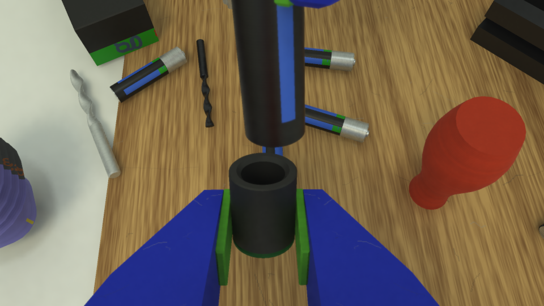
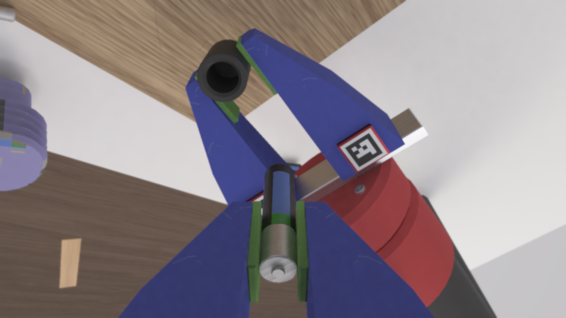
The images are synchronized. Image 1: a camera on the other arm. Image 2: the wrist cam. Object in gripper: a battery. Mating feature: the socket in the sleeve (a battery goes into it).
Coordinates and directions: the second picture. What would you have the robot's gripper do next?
Swing the battery's tail end 5 degrees towards the camera, pivoting on its tip. Shift the battery 27 mm left and 21 mm towards the camera. Then push it straight in.
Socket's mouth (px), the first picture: x=262, y=169
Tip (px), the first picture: x=275, y=132
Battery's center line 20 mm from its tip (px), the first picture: x=268, y=17
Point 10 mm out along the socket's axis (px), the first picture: x=262, y=138
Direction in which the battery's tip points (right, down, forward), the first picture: [0.05, 0.82, 0.57]
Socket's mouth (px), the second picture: x=222, y=78
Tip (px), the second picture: x=279, y=175
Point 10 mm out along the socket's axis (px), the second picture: x=218, y=86
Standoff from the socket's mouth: 30 mm
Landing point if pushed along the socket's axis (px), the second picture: x=280, y=139
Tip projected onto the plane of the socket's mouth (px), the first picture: x=274, y=257
